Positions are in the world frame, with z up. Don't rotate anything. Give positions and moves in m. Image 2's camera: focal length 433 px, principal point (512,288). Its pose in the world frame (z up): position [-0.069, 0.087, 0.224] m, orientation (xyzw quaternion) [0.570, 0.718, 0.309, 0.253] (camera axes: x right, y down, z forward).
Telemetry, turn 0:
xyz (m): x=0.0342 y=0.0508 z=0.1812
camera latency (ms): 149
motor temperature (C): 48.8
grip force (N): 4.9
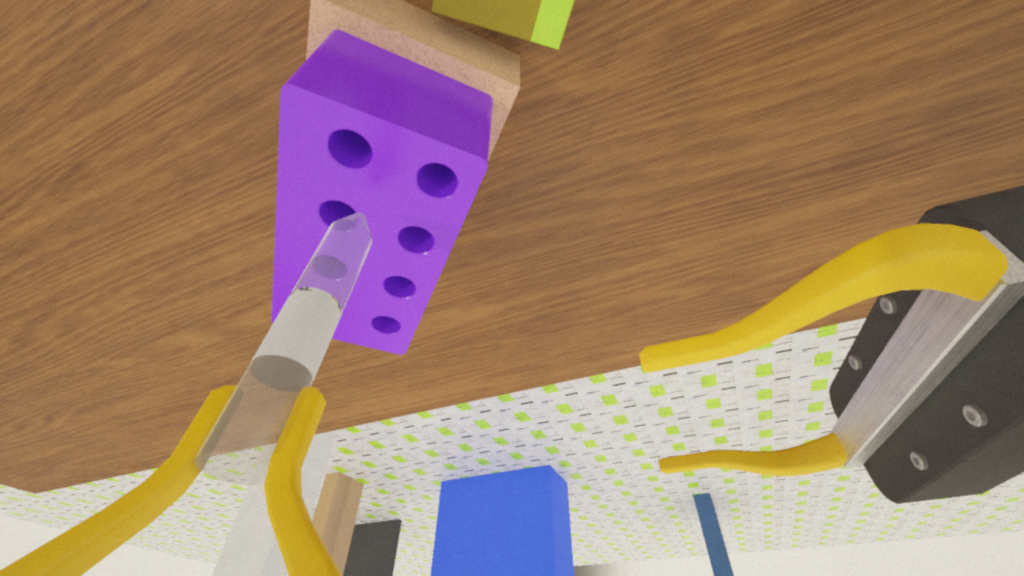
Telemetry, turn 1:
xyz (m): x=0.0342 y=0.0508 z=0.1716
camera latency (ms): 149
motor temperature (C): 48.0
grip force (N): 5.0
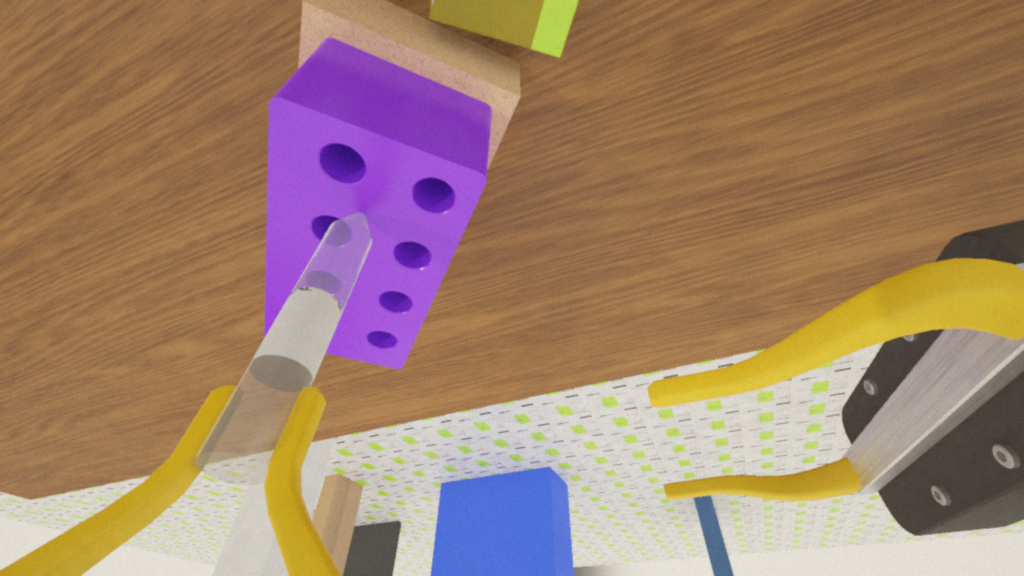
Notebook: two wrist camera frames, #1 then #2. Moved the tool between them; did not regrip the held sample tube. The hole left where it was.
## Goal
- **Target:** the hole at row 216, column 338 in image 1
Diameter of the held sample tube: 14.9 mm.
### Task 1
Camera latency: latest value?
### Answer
149 ms
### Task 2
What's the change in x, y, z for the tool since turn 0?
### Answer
x=0.0000 y=0.0000 z=-0.0096
